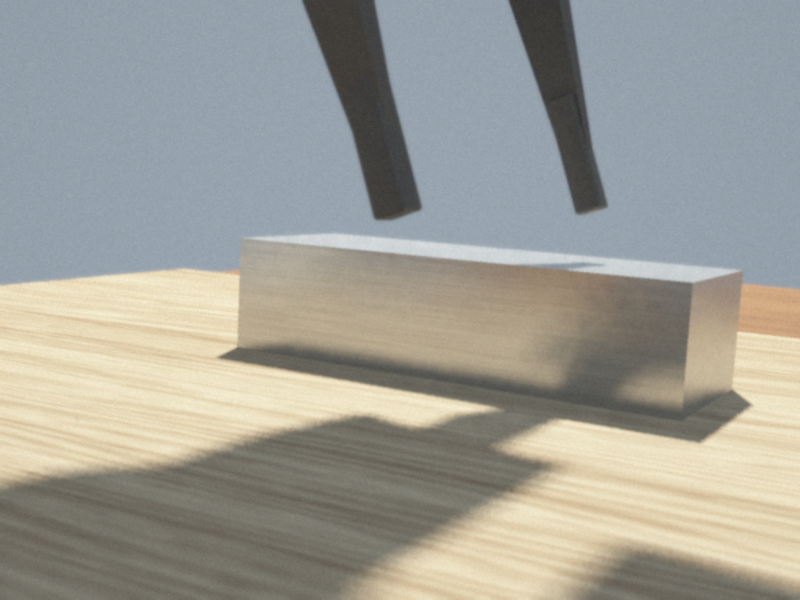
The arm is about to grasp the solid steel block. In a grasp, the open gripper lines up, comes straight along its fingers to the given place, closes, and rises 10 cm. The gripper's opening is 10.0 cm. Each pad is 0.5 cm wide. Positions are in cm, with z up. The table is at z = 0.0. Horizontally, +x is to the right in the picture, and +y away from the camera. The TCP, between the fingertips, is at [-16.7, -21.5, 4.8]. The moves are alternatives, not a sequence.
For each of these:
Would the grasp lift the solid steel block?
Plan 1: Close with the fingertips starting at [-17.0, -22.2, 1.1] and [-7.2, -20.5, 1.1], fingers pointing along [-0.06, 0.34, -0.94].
No.
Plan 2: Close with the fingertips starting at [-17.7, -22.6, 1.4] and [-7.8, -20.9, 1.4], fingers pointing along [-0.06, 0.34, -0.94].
No.
